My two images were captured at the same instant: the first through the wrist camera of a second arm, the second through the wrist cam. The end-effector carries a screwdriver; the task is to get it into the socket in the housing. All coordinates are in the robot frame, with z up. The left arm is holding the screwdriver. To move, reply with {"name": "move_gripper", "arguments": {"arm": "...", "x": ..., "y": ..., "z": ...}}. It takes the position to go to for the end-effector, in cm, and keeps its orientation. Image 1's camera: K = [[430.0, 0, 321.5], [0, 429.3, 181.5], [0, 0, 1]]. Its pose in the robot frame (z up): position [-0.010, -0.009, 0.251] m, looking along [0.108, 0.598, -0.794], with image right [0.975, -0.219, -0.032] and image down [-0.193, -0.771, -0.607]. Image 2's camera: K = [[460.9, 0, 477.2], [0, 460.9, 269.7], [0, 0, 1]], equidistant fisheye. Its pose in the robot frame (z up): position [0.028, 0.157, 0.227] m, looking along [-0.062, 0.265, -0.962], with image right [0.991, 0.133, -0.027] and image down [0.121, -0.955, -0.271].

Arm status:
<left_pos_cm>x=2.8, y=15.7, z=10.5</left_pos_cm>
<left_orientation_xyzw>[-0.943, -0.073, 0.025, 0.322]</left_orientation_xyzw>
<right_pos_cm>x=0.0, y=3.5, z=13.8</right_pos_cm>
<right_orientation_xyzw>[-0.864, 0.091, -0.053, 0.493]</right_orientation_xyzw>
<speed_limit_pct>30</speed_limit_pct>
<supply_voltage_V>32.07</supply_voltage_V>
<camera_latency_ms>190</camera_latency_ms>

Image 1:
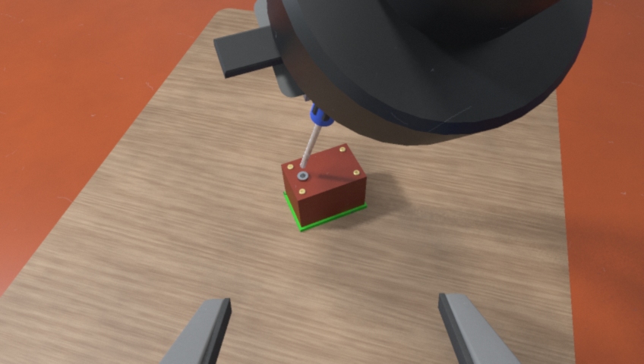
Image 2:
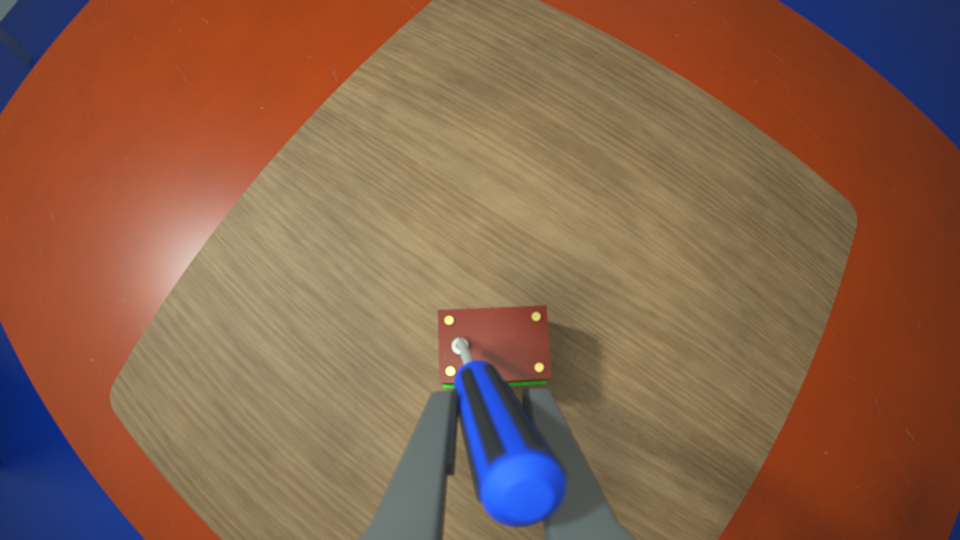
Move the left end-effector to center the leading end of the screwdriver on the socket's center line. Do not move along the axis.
{"name": "move_gripper", "arguments": {"arm": "left", "x": 2.7, "y": 15.6, "z": 10.5}}
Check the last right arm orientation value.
[-0.864, 0.091, -0.053, 0.493]
